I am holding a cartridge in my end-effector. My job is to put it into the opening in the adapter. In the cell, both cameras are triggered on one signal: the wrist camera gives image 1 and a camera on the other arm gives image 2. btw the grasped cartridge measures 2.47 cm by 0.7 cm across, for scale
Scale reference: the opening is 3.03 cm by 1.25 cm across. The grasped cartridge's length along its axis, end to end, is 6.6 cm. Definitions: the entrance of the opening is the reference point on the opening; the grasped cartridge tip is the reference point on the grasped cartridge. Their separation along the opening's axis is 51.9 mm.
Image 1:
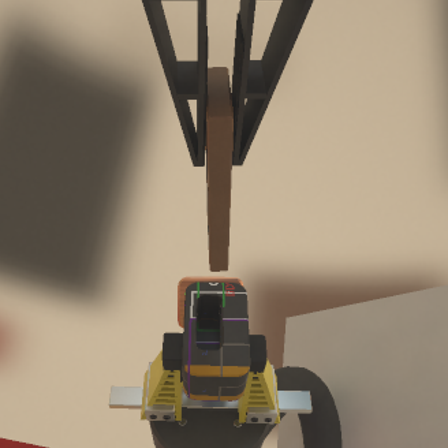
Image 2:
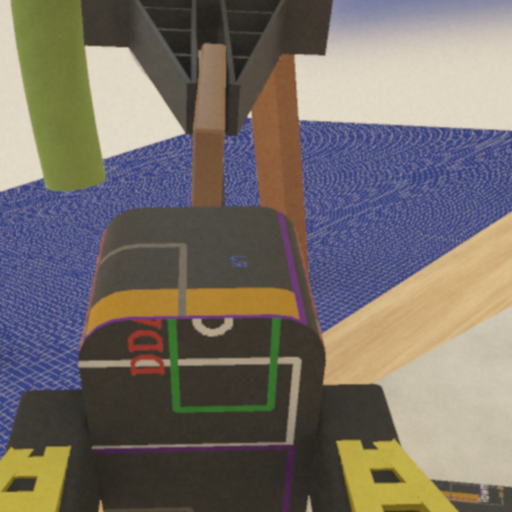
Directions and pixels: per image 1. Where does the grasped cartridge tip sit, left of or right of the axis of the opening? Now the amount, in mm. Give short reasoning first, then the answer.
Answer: Leading end at (217, 247), opening at (209, 321)
Gap along the axis ≈ 51.9 mm
Pushed straight in, it lands at (212, 316)
Its miss has a component of 2.9 px right
Scale that way ≈ 2.1 px/mm
Offset = 2.9 / 2.1 = 1.4 mm
Answer: Right, 1.4 mm
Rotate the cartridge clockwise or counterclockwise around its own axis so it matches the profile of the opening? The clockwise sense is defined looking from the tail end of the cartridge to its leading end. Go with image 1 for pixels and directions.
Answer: Clockwise
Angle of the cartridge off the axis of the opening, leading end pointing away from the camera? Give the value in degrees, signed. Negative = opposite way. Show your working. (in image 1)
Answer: Leading end at (217, 247)
50 mm back along its center line: (218, 140)
If it were straight, that would be at (224, 140)
The difference has a component of 0.4 px away from the camera
At about 2.13 px/mm, that's 0.4 / 2.13 = 0.2 mm
Its tail end leans asin(0.2 / 50) = 0° that way
Answer: 0
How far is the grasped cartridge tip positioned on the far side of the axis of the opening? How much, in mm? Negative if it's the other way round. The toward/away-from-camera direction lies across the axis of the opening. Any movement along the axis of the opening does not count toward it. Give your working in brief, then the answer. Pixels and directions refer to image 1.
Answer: Leading end at (217, 247), opening at (209, 321)
Gap along the axis ≈ 51.9 mm
Pushed straight in, it lands at (212, 316)
Its miss has a component of 4.9 px away from the camera
Scale that way ≈ 1.8 px/mm
Offset = 4.9 / 1.8 = 2.7 mm
Answer: +2.7
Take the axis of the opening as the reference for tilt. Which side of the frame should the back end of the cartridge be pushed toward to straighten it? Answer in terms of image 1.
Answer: Right
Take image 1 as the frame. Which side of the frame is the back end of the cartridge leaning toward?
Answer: Left
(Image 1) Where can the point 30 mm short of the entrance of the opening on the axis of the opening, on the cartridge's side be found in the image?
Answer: (211, 284)
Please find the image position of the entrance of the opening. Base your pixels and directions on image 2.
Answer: (220, 327)
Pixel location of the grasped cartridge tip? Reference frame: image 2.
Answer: (207, 183)
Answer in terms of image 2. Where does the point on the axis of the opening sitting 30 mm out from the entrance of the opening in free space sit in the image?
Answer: (216, 241)
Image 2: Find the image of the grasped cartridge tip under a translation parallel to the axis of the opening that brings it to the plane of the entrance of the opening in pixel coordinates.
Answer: (212, 315)
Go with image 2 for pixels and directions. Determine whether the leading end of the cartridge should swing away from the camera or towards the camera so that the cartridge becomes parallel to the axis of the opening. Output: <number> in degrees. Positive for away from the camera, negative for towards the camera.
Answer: 0
